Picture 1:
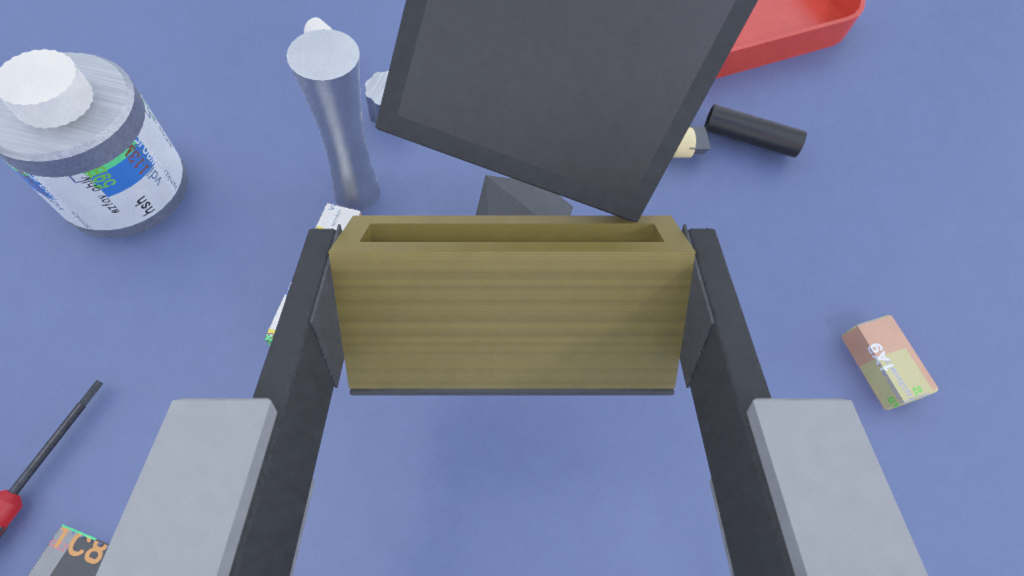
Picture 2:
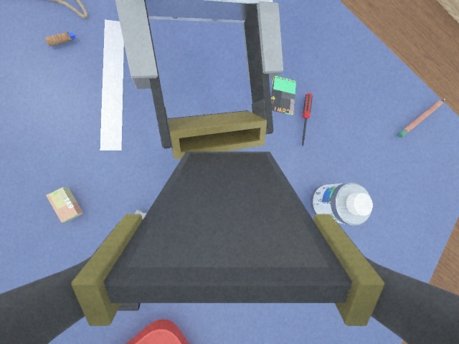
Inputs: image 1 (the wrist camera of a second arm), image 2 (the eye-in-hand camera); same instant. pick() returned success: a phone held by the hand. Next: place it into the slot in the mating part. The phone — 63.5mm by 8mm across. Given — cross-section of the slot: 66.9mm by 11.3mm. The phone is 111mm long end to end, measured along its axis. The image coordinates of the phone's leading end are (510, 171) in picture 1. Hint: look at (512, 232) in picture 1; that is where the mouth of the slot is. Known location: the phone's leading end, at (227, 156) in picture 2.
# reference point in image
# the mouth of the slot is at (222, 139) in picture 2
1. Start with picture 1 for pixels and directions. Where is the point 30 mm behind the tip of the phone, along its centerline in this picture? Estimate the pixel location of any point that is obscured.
(560, 44)
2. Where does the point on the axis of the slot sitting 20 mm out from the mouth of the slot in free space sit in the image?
(512, 144)
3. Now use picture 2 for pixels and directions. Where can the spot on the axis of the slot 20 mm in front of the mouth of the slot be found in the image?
(231, 149)
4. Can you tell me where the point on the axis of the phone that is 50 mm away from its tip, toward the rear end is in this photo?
(227, 186)
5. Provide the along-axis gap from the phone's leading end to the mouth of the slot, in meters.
0.0113 m
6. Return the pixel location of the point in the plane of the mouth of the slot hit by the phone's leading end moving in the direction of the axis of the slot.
(223, 150)
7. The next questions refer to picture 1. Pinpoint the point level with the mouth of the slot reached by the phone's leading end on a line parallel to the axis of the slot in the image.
(510, 217)
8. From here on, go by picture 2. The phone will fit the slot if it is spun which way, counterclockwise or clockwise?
counterclockwise
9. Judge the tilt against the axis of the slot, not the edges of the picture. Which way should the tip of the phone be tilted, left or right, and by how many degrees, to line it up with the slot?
Left, 20.1 degrees
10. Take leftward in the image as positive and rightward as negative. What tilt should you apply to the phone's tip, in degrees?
20.1°
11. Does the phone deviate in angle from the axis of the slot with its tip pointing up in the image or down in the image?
down
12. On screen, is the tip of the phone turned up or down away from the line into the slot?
down
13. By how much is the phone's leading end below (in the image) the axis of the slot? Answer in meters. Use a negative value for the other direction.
0.0096
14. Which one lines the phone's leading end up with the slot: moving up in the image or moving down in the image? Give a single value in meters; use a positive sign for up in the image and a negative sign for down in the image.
0.0096
